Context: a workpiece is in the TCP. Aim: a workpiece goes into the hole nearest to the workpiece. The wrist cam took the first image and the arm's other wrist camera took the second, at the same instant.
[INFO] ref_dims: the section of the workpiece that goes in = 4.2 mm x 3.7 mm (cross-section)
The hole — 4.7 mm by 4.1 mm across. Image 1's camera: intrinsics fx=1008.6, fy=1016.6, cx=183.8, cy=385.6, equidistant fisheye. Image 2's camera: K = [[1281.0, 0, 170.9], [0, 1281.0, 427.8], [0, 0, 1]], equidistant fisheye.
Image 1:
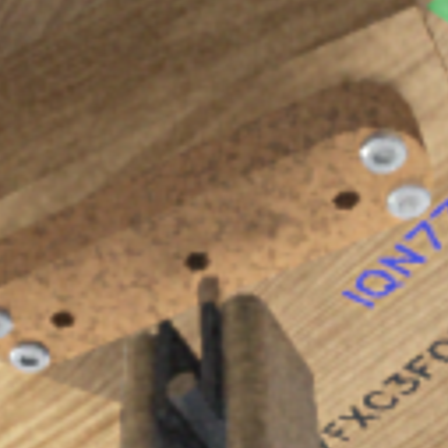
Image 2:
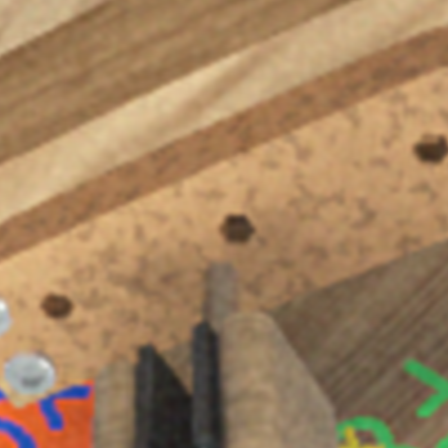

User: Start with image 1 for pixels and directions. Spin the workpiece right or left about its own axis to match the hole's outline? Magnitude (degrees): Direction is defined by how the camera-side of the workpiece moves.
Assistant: Unclear from this view: probably between 25 deg left and 10 deg right. A closer look or another angle would help.
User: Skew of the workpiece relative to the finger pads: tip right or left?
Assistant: left
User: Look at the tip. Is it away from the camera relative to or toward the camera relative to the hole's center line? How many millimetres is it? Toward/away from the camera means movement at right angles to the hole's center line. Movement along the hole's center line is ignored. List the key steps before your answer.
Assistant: Image 1: tip at (210, 283), hole at (197, 262)
Image 2: tip at (221, 271), hole at (236, 229)
Let g be the gap along the axis, d the offset away from image 1's camera, and s the offset to the right in image 1
s ≈ 1.7 mm
In image 1 it looks 3.4 mm out along the axis: 0.73 g + 0.69 d - 0.01 s = 3.4
In image 2 it looks 5.0 mm out along the axis: 0.54 g - 0.84 d + 0.06 s = 5.0
Solving: g = 6.3 mm, d = -1.8 mm
So: toward, 1.8 mm
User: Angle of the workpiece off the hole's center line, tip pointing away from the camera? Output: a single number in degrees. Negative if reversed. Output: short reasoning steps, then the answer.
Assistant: If it were straight, the workpiece would be seen about 48° from end-on
It's seen about 38° from end-on
Its rear end leans 48 - 38 = 10° toward the camera, so its tip points away from the camera
So: 10
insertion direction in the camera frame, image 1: [-0.06, -0.80, 0.60]
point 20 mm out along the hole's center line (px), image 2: (233, 330)
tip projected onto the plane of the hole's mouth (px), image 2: (223, 242)
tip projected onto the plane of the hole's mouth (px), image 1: (207, 253)
